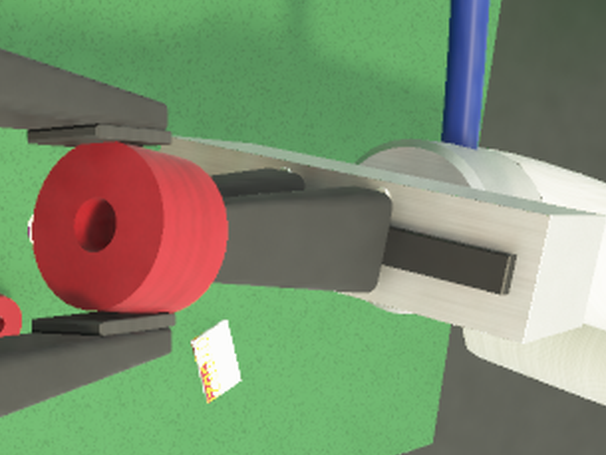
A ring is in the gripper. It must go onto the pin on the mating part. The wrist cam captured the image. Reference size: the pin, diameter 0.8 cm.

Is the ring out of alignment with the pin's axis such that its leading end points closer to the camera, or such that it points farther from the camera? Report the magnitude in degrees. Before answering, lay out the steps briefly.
Leading end at (162,234)
10 mm back along its center line: (123,229)
If it were straight, that would be at (124,235)
The difference has a component of 0.7 px farther from the camera
At about 5.03 px/mm, that's 0.7 / 5.03 = 0.1 mm
Its tail end leans asin(0.1 / 10) = 1° that way, so its leading end points closer to the camera
Final answer: closer, 1 deg
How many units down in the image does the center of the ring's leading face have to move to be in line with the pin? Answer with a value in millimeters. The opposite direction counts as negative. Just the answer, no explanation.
-1.4
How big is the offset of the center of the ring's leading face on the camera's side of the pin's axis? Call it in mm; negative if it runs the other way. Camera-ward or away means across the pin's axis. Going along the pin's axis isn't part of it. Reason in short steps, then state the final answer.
Leading end at (162,234), pin at (41,230)
Gap along the axis ≈ 30.3 mm
Pushed straight on, it lands at (257,232)
Its miss has a component of 215.5 px closer to the camera
Scale that way ≈ 3.98 px/mm
Offset = 215.5 / 3.98 = 54.1 mm
Final answer: 54.1
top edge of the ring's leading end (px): (165,156)
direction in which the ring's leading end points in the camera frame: [0.58, 0.08, 0.81]
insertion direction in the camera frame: [0.57, -0.03, 0.82]
